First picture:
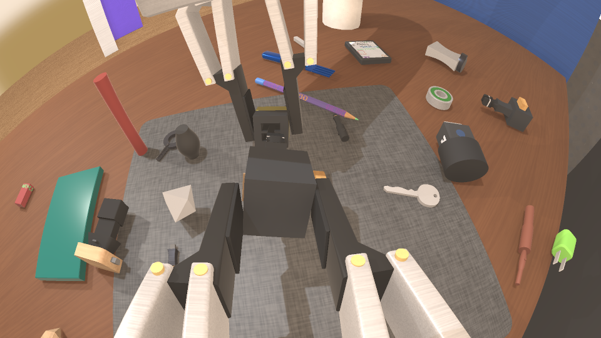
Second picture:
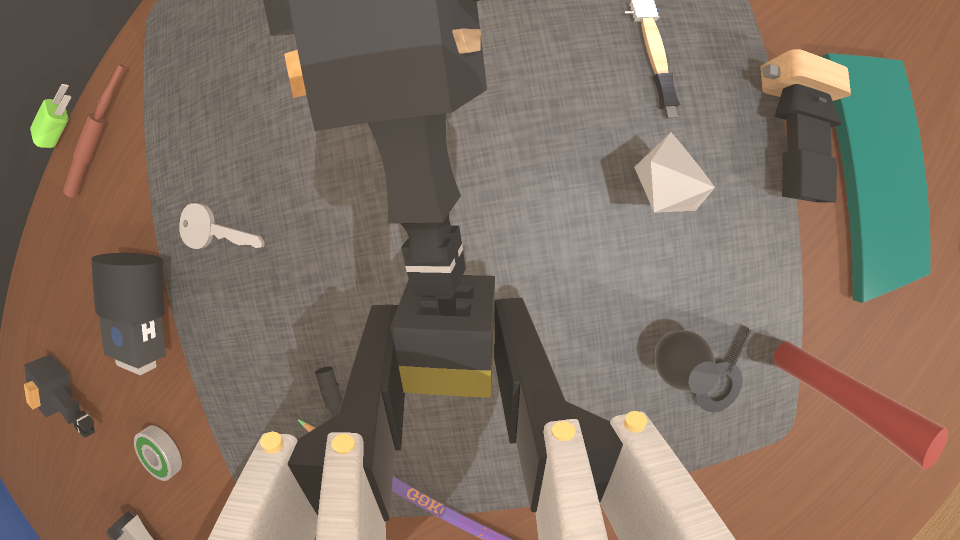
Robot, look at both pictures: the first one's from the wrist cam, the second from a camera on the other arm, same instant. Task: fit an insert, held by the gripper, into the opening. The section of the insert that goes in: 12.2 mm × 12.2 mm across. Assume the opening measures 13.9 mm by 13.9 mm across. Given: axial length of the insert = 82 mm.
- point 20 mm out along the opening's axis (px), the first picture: [267, 143]
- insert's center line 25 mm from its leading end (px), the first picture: [274, 155]
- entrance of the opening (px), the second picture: [446, 299]
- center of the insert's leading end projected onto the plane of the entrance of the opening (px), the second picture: [440, 287]
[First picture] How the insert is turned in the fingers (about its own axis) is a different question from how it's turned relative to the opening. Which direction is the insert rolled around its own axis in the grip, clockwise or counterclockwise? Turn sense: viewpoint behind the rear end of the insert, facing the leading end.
clockwise
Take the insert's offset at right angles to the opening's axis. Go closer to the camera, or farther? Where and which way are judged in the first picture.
Closer.
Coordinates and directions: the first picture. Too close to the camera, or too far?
Too far.
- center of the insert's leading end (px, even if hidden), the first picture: [274, 139]
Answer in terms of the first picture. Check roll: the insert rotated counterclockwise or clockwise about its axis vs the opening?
clockwise
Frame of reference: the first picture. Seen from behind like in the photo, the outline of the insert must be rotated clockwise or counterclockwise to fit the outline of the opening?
counterclockwise
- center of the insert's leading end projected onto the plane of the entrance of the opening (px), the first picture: [274, 139]
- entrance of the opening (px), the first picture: [270, 132]
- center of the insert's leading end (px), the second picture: [440, 285]
